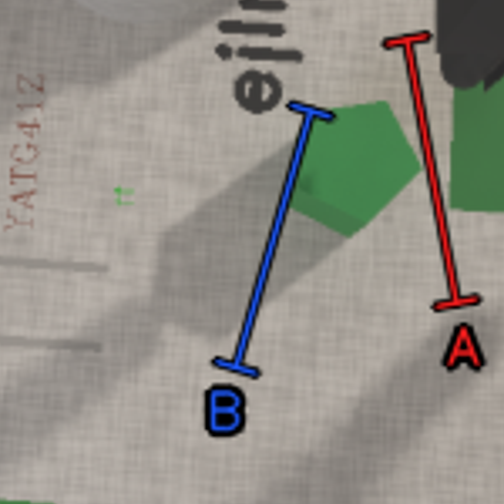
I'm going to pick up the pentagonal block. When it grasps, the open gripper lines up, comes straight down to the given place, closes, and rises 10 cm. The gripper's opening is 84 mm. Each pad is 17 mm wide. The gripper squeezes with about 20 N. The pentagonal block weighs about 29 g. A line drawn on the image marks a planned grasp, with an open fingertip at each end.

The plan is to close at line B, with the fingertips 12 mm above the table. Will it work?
No
